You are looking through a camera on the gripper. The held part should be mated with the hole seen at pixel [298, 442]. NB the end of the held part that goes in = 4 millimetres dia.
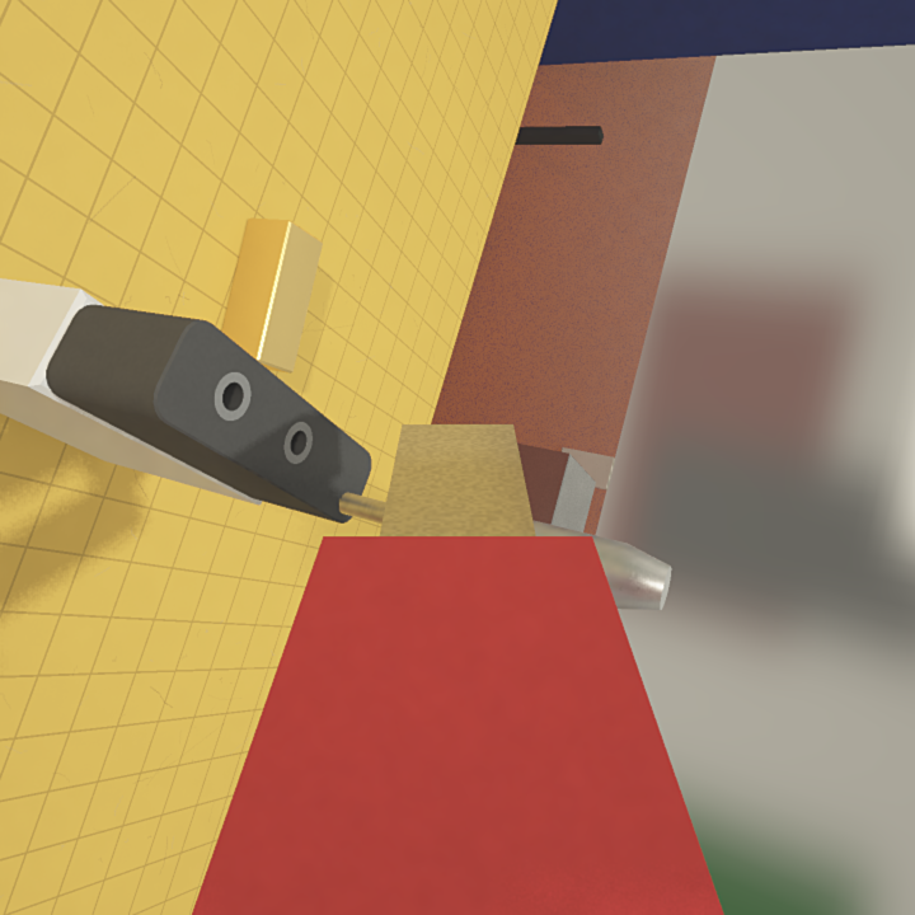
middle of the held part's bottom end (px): (343, 502)
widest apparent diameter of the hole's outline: 25 px
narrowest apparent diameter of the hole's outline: 16 px
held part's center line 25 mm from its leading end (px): (462, 534)
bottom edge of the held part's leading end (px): (341, 509)
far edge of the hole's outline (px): (306, 445)
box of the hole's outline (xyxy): [290, 430, 306, 455]
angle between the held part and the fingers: 62 degrees
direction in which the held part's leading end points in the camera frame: [-0.88, -0.19, 0.43]
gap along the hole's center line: 9.1 mm
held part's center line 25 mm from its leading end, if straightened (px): (462, 534)
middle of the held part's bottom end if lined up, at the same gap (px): (338, 452)
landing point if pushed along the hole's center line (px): (304, 491)

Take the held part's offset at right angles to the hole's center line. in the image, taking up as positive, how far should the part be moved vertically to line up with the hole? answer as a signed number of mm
+8.7 mm

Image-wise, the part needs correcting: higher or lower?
Higher

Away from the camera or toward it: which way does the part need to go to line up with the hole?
toward

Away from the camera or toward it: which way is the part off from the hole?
away
